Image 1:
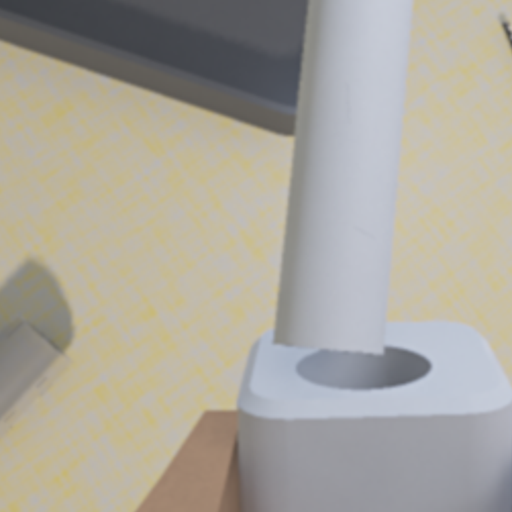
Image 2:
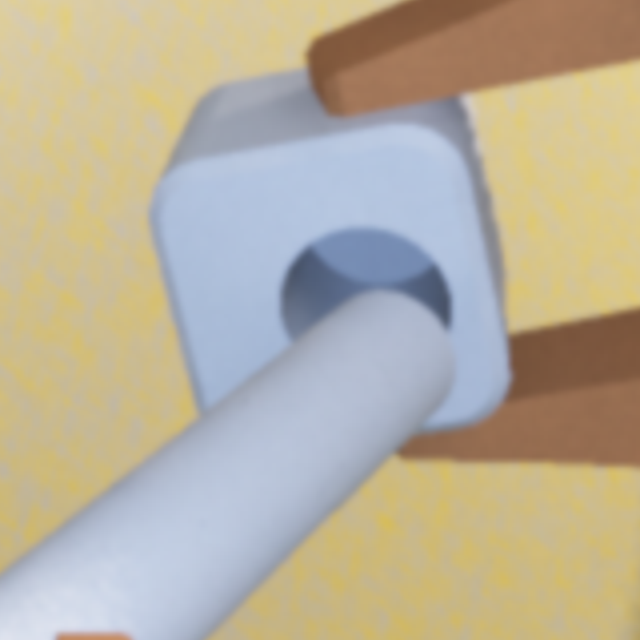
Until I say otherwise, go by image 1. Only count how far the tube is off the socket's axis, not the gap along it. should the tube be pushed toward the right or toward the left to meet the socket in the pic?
toward the right
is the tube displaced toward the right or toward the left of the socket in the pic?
toward the left
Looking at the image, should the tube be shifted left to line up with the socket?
No
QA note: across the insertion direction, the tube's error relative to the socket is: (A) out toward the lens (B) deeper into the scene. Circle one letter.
A
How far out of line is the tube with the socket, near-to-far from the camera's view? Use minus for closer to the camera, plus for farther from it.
-1.7 mm
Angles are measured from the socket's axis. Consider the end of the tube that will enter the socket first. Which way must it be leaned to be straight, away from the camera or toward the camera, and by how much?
Away from the camera, 19°
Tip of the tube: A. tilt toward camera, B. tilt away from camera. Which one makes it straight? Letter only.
B
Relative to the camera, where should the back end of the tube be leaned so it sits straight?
Toward the camera
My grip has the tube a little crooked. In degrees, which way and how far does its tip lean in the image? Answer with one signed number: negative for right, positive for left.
6°
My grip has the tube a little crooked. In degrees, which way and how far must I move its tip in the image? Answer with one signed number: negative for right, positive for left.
-6°
